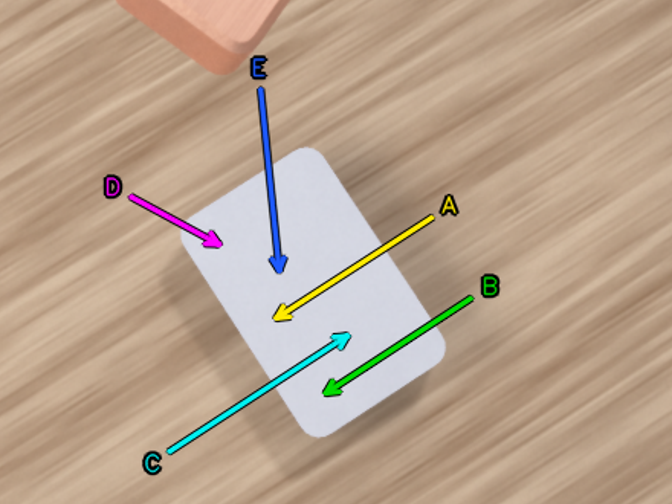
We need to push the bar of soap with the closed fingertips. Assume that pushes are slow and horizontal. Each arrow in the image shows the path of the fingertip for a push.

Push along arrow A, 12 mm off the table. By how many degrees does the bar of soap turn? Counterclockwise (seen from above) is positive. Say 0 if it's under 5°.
0

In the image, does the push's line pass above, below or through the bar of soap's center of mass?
Through it

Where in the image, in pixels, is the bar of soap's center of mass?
(312, 294)

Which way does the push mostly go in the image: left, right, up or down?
left

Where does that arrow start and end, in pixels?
From (431, 217) to (276, 318)
